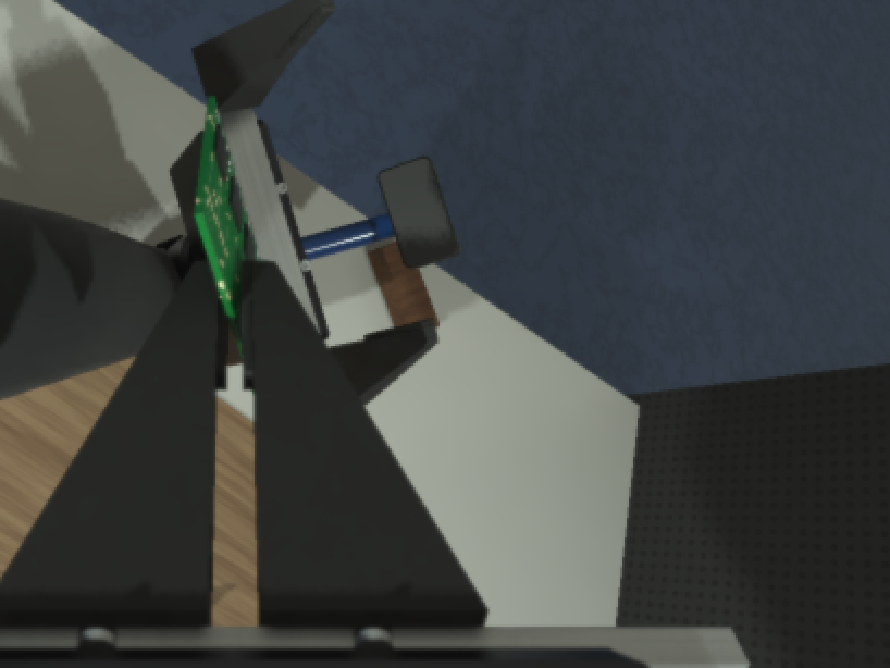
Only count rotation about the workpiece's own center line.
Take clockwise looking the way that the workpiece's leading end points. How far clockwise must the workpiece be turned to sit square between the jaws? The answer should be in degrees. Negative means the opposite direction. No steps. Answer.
14
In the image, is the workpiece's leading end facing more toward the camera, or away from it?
away
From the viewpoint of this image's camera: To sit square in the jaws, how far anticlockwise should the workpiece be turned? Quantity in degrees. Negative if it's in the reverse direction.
-14
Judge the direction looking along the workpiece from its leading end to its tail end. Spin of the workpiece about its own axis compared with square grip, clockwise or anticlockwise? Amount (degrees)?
clockwise, 14 degrees
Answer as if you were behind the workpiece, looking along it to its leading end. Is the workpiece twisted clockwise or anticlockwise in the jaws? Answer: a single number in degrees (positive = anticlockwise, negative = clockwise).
14
